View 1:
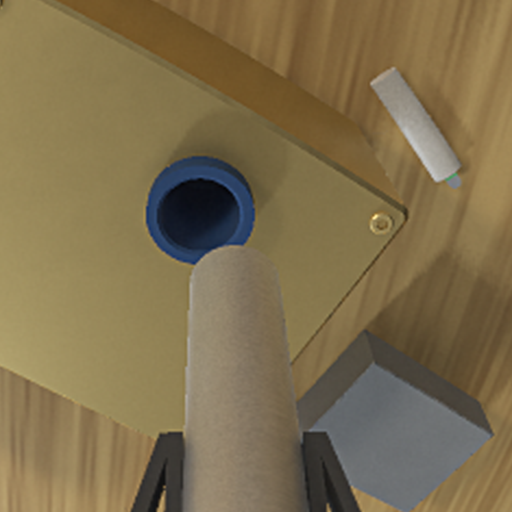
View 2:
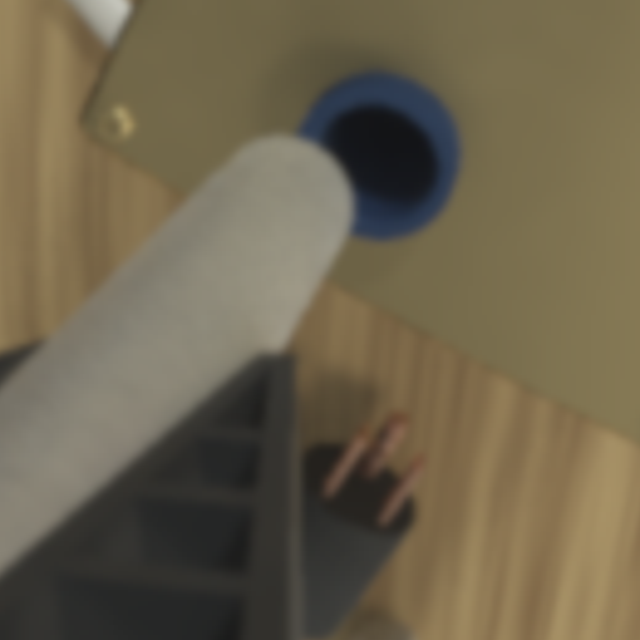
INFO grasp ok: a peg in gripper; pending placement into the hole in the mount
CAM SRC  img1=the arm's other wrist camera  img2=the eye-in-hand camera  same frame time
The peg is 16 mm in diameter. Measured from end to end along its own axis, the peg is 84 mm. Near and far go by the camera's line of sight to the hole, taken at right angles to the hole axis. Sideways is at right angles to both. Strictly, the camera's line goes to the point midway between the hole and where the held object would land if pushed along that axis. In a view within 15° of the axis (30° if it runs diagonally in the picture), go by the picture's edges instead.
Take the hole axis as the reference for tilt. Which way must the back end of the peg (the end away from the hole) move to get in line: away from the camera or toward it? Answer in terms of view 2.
Away from the camera
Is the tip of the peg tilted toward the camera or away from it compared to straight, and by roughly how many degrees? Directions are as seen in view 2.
Away from the camera, 4°
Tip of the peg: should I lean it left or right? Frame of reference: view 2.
Left.
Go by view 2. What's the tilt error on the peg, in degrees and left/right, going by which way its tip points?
2° right
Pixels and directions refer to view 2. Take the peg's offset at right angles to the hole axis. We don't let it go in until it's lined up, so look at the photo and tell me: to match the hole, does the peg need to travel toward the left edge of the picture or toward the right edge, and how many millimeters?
Toward the right edge, 7.3 mm
